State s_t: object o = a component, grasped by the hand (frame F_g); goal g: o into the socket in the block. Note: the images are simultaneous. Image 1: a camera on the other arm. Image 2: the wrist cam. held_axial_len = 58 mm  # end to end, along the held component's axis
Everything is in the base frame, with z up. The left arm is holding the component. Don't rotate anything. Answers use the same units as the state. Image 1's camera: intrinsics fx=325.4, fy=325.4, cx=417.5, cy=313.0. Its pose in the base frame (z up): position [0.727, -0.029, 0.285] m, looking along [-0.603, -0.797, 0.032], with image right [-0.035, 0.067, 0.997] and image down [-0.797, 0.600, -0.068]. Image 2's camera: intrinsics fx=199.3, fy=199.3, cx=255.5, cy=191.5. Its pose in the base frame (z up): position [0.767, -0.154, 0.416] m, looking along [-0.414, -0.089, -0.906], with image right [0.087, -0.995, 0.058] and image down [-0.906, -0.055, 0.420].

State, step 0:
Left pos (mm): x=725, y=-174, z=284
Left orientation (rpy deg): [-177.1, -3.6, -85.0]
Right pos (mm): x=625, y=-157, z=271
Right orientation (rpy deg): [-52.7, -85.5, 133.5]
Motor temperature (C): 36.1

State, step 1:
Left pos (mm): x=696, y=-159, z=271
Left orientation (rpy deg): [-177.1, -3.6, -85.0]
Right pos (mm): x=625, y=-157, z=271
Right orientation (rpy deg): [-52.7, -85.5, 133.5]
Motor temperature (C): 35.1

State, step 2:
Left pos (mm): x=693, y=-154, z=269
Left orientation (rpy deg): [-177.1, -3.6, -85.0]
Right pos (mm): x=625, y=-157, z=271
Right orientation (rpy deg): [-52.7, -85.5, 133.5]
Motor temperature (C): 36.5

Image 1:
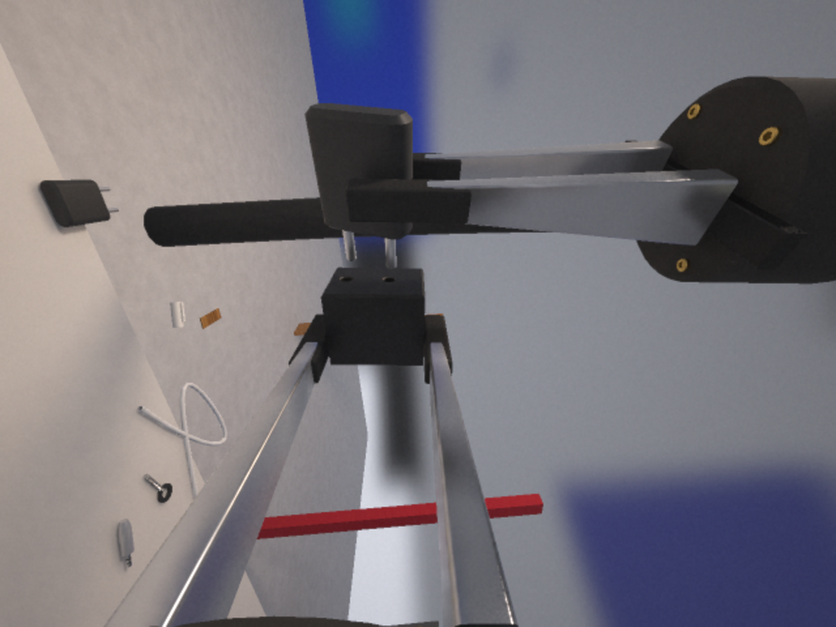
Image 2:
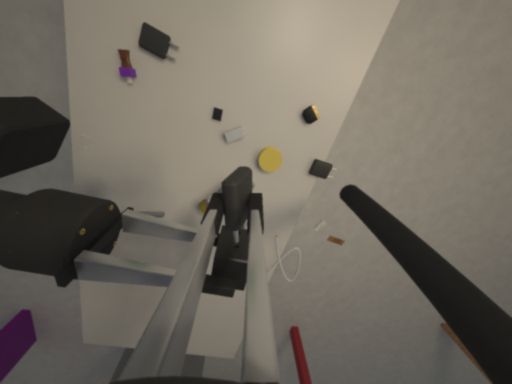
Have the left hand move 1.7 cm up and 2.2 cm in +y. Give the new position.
x=693, y=-132, z=286
